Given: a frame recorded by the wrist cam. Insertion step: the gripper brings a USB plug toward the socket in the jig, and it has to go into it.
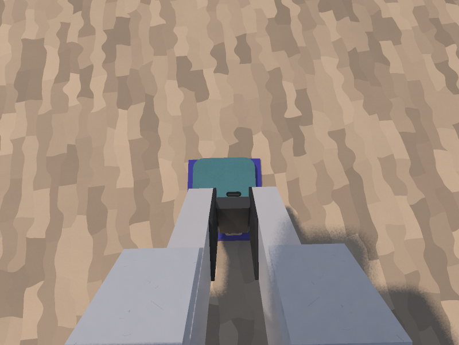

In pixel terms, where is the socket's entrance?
(233, 194)
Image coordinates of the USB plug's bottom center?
(233, 232)
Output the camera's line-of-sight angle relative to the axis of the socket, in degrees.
23.3
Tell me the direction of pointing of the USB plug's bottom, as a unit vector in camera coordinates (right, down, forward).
[0.01, 0.44, 0.90]
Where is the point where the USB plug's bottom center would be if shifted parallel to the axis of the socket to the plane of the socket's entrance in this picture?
(234, 252)
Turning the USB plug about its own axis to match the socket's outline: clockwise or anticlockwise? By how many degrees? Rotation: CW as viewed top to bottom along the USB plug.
0.3° clockwise
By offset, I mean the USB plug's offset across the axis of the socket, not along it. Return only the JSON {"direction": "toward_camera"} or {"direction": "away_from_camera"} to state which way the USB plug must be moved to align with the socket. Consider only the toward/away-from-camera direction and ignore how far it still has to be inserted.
{"direction": "away_from_camera"}
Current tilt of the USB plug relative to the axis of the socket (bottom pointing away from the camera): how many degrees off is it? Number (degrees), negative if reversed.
0.0
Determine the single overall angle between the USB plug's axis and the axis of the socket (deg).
0.0
